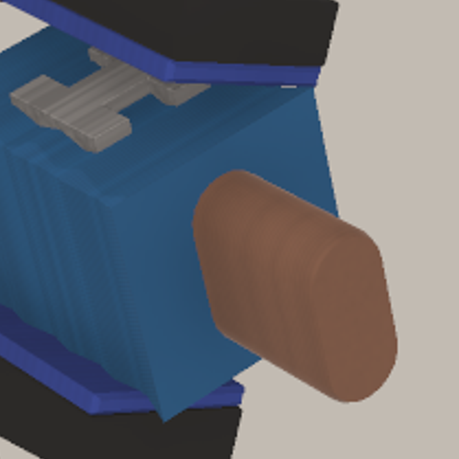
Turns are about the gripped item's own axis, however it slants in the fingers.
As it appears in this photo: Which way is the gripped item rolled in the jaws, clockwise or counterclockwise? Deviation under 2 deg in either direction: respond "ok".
Counterclockwise
